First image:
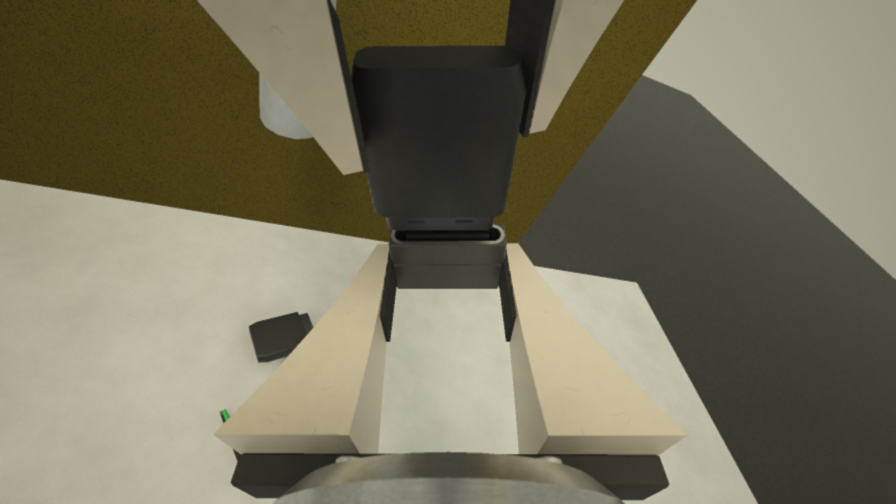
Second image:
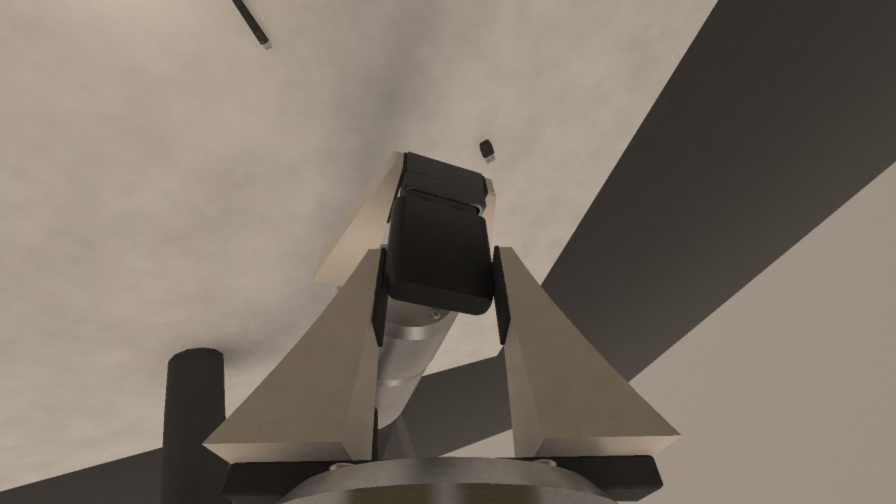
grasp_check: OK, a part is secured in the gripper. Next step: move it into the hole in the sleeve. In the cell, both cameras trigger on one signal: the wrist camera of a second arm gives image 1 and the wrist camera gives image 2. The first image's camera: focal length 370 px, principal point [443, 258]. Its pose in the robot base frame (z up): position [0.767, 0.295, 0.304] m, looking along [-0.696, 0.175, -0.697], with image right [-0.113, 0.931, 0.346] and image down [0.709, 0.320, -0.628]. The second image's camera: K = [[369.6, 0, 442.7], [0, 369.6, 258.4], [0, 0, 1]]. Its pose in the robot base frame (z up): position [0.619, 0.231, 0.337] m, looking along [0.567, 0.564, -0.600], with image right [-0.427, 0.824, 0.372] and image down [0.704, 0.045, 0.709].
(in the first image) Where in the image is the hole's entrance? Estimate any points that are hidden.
[447, 234]

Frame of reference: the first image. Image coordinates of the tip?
[440, 224]

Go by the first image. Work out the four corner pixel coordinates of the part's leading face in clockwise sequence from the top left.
[389, 218], [491, 218], [492, 230], [387, 230]

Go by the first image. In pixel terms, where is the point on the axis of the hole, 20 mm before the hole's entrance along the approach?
[447, 181]

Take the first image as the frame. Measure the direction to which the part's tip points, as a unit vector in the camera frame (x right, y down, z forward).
[0.01, 0.61, 0.79]

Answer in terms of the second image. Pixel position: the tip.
[439, 202]

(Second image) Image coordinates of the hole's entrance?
[443, 203]

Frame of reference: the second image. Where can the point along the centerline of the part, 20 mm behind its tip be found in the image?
[440, 238]

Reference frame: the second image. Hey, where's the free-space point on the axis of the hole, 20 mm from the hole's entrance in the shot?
[444, 238]

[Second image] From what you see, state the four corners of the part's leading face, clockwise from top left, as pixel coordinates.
[403, 187], [477, 207], [473, 216], [400, 197]

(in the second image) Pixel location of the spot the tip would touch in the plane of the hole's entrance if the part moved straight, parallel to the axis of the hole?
[439, 198]

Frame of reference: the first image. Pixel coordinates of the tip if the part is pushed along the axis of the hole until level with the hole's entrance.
[440, 230]

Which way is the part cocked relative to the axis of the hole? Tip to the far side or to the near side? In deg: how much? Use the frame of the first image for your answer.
0 degrees

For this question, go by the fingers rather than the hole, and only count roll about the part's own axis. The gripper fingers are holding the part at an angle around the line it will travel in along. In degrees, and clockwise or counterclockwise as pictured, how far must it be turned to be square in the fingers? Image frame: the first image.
20 degrees, counterclockwise

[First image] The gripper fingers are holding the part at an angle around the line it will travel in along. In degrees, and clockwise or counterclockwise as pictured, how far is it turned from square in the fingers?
20 degrees, clockwise

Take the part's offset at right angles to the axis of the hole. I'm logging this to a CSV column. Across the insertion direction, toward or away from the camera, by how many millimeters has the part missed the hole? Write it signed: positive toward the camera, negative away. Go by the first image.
-1.7

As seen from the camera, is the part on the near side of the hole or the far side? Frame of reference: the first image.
far

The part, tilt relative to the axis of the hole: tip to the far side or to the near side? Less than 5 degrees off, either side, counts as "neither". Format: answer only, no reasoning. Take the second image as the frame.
neither

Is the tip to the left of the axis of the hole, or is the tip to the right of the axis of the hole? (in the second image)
left

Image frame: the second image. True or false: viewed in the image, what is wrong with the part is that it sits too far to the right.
False
